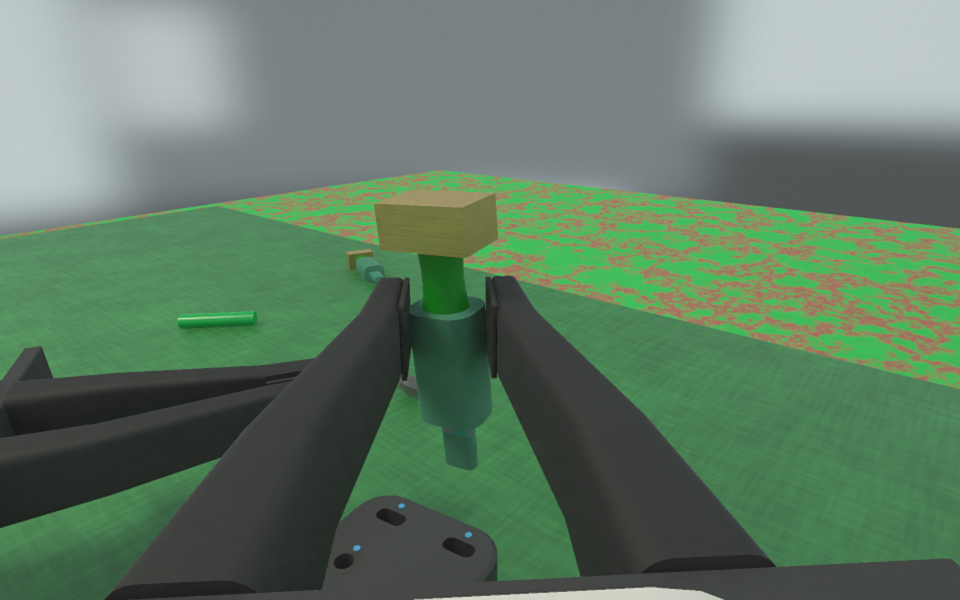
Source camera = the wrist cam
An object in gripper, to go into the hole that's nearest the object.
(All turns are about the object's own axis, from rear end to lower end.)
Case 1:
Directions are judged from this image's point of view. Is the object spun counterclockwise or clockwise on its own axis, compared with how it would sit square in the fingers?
clockwise
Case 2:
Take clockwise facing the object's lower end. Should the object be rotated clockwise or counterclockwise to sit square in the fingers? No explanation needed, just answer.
clockwise
